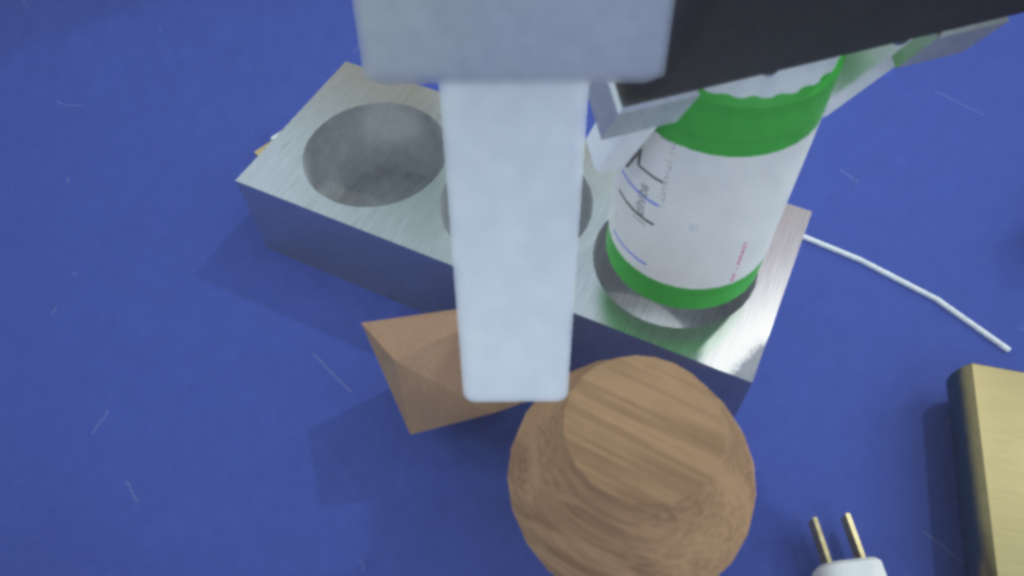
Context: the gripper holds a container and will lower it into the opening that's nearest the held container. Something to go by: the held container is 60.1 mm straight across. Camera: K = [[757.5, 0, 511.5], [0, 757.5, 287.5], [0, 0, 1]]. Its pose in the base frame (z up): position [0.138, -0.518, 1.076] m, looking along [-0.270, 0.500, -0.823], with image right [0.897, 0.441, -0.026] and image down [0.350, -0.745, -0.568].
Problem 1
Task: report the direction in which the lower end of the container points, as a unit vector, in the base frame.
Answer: [0.00, 0.00, -1.00]

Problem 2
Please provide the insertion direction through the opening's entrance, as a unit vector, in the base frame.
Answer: [0.00, 0.00, -1.00]

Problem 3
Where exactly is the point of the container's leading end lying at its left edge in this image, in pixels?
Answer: (612, 232)

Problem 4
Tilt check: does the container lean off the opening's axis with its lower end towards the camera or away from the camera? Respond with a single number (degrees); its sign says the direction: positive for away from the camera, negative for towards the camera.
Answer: 0

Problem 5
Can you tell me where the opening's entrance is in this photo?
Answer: (674, 258)

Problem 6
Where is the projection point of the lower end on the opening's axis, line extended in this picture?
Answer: (678, 241)

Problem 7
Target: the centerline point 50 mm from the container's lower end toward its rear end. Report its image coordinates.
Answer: (705, 158)

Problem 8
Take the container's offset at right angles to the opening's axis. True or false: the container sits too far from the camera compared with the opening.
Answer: False

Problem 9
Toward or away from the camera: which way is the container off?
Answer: Toward the camera

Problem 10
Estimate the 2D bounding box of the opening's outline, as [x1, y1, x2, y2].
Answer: [592, 197, 757, 328]

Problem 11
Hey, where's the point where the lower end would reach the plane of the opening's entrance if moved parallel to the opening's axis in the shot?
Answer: (677, 264)

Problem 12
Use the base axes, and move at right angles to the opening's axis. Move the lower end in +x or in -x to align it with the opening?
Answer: -x

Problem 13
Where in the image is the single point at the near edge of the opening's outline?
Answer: (657, 324)

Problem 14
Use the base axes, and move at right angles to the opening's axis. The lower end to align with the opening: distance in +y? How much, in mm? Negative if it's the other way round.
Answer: +2

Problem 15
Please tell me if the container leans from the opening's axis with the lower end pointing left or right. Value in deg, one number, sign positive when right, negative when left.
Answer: 0

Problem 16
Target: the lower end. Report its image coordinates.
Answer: (682, 248)

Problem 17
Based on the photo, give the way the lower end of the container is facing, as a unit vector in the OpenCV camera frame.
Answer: [0.03, 0.57, 0.82]

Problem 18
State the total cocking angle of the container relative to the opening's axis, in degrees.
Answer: 0°
